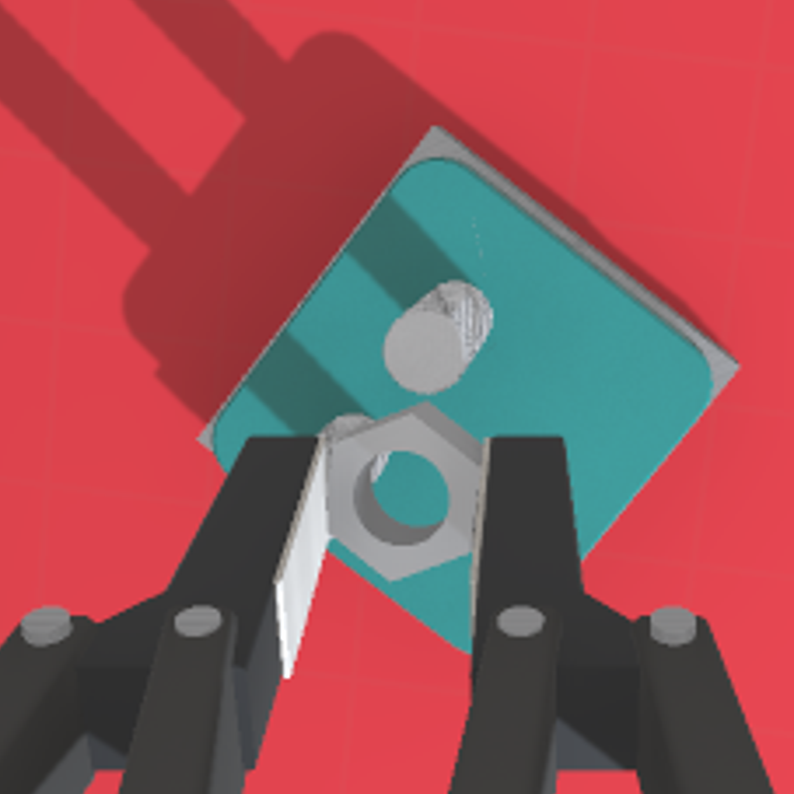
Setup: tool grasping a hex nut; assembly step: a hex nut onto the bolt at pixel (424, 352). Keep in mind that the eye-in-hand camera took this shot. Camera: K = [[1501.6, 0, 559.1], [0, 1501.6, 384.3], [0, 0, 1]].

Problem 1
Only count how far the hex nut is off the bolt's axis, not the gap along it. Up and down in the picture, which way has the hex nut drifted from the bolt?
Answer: Down

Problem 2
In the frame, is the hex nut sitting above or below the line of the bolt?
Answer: Below

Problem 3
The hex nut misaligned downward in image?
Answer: Yes
